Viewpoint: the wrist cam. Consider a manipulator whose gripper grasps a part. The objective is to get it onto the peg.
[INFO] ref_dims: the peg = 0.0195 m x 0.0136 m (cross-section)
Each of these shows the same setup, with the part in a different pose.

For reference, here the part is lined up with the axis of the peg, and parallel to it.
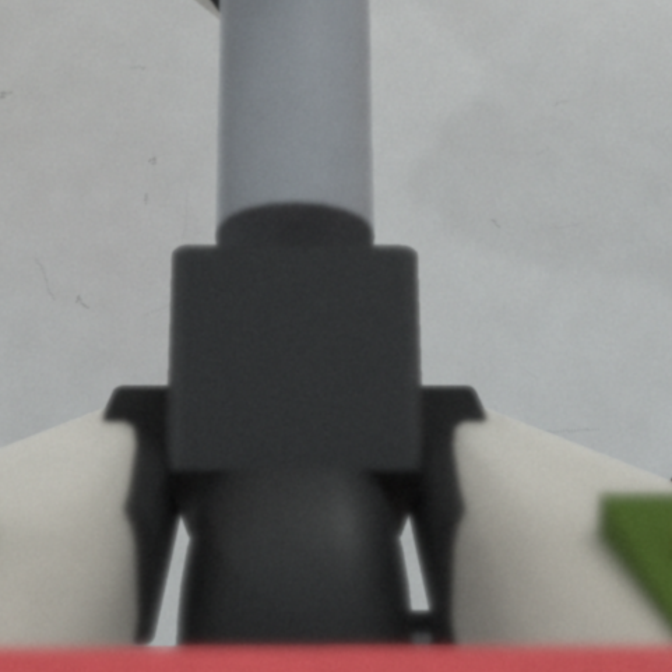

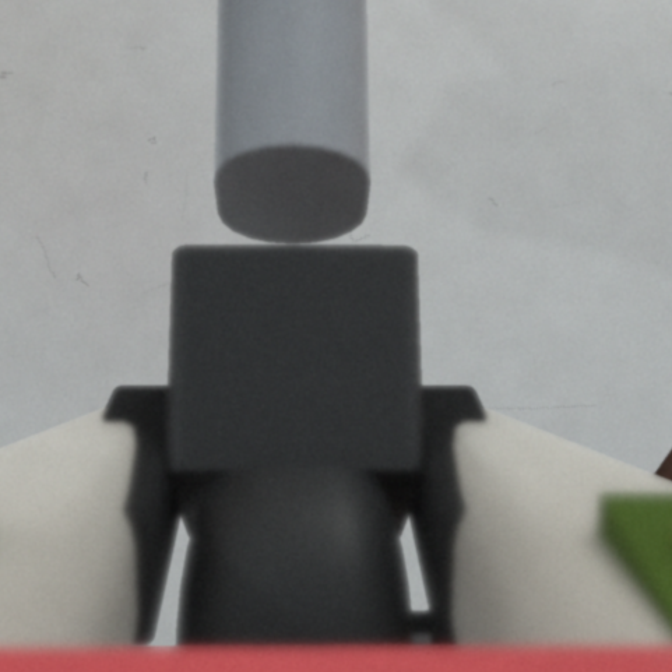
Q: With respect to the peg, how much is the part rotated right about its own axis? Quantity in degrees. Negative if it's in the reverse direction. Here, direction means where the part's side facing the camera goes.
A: 0
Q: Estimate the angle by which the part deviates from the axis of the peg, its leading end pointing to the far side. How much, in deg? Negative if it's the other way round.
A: 0
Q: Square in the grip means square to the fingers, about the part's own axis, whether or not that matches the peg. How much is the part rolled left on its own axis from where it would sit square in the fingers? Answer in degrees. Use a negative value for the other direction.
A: 0
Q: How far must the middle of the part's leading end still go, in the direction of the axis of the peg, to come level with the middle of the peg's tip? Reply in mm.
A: 10 mm

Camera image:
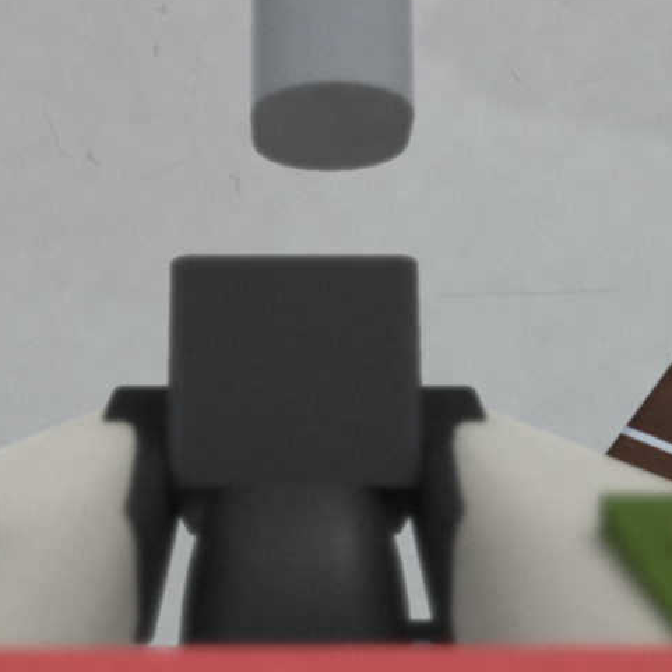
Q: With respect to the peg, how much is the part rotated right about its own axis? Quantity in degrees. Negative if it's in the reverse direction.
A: 0
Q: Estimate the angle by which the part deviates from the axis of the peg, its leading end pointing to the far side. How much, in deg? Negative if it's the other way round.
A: 3
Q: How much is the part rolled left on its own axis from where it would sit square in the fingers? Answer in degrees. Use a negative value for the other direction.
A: 0
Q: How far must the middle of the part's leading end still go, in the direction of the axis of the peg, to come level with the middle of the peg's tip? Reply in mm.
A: 14 mm

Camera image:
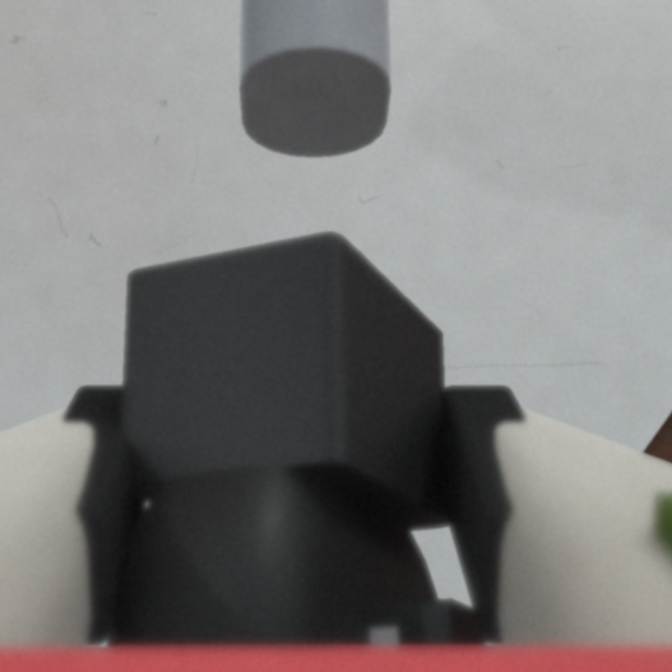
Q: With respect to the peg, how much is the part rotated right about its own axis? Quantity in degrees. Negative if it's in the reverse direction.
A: -25
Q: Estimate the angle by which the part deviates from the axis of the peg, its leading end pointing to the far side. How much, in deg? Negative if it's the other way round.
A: 0
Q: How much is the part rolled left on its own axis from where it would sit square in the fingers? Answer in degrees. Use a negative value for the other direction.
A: 25
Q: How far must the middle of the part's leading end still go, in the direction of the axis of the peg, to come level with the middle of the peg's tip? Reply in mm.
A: 20 mm

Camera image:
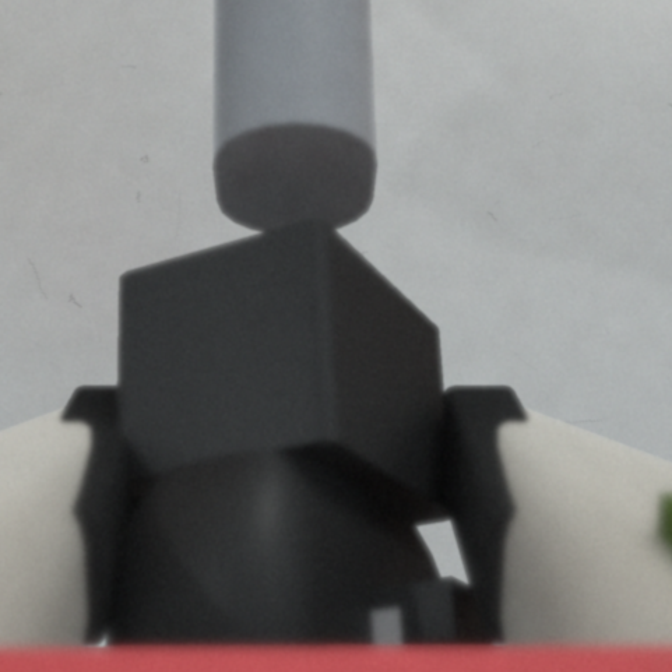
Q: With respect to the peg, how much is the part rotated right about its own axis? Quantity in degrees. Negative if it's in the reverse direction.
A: -28
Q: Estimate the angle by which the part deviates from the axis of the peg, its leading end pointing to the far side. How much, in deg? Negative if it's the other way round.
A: 2
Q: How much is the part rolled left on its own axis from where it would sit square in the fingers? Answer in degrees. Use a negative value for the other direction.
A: 28
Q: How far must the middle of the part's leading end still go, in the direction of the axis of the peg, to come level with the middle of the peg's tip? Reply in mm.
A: 8 mm

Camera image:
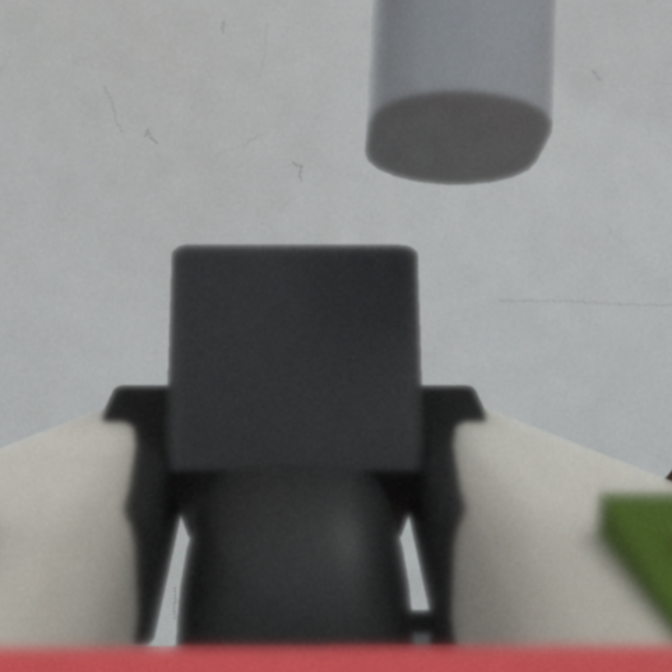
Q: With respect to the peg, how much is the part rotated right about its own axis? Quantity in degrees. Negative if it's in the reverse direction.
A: 0
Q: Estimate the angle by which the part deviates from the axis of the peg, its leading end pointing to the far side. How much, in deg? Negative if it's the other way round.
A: 8
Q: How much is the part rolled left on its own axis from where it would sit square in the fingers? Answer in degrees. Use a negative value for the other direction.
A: 0
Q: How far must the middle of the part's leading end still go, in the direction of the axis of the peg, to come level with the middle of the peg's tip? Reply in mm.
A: 10 mm

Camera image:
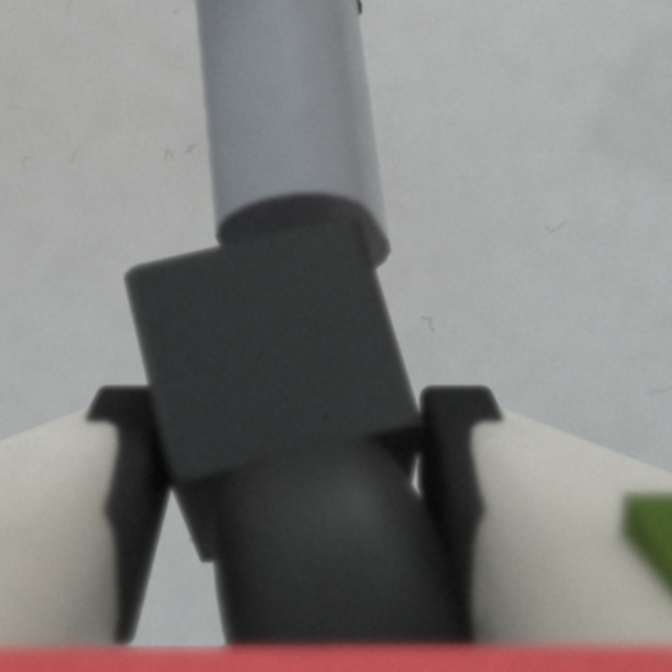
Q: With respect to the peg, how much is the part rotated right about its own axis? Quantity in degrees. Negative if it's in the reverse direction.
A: 17
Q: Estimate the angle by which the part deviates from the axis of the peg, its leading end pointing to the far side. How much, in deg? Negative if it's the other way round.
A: 2
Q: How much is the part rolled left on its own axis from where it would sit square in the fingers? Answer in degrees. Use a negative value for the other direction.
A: 2
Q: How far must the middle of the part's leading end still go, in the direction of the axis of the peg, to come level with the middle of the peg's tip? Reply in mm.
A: 5 mm

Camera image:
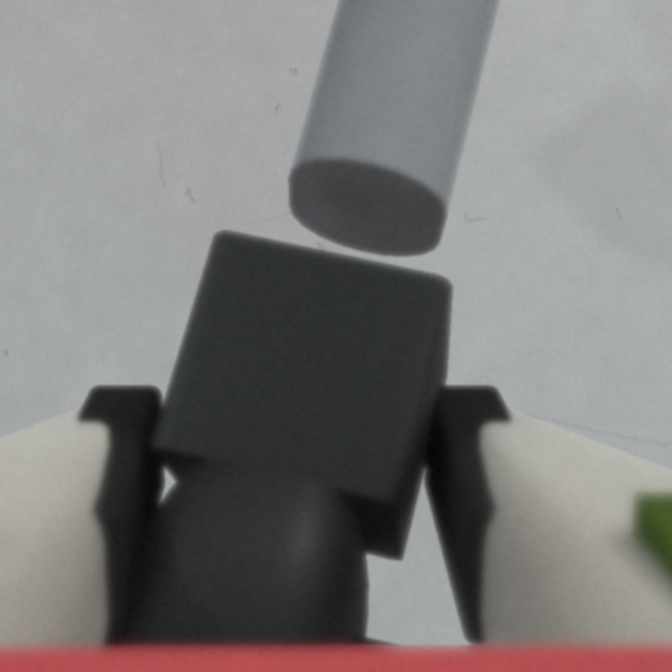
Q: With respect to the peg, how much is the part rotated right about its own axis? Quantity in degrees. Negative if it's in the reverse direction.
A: -5
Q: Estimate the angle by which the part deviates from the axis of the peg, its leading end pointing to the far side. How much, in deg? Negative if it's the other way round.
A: 1
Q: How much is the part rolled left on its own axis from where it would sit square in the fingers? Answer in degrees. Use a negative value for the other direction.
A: 6
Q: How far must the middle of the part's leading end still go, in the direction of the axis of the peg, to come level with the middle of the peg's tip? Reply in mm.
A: 8 mm
